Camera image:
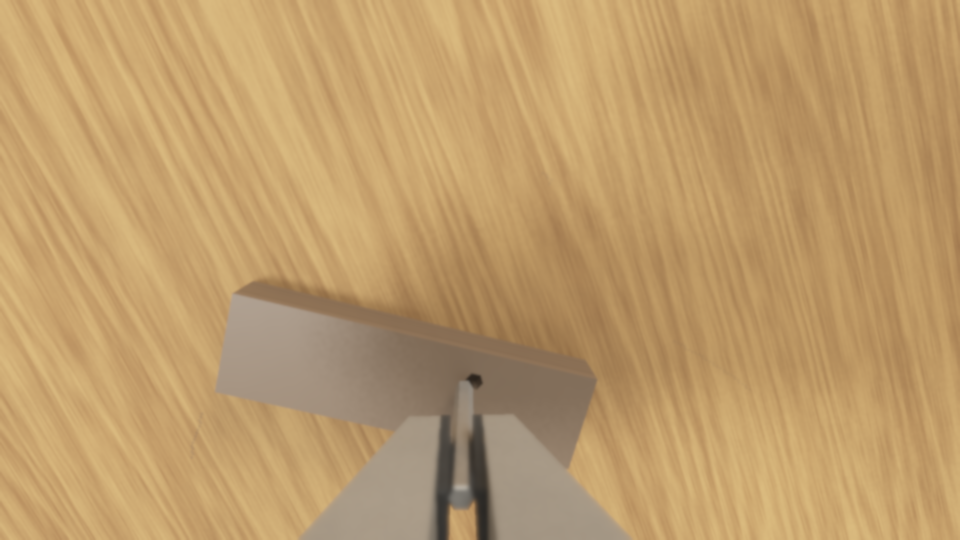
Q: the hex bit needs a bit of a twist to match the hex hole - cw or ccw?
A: cw

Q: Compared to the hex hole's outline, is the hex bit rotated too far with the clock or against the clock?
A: against

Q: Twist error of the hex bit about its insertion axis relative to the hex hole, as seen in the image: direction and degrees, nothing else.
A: counterclockwise 15°

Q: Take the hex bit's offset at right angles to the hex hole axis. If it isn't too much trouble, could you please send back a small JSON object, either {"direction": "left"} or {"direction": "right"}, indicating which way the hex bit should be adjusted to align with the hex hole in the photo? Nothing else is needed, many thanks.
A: {"direction": "right"}

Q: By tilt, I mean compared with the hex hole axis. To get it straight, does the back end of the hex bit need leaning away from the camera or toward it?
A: Away from the camera

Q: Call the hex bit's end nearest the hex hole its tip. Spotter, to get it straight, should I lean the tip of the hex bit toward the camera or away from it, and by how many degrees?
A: Toward the camera, 7°

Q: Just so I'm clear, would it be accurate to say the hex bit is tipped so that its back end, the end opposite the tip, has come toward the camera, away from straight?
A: Yes
